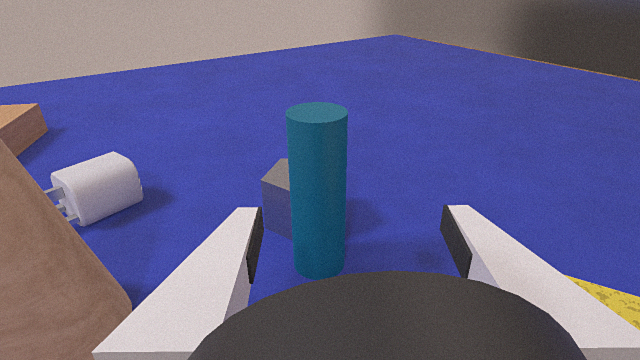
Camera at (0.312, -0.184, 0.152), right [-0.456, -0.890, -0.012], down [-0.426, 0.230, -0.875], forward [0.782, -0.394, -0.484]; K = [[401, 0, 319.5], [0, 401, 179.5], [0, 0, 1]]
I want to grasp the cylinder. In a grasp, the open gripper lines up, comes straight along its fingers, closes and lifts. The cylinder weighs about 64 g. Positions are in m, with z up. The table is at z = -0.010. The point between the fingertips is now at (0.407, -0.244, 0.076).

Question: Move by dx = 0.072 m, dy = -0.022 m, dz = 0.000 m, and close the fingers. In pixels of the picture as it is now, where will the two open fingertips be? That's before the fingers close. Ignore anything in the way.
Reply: (255, 134) and (375, 133)

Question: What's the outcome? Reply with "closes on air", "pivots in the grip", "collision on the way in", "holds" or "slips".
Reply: holds
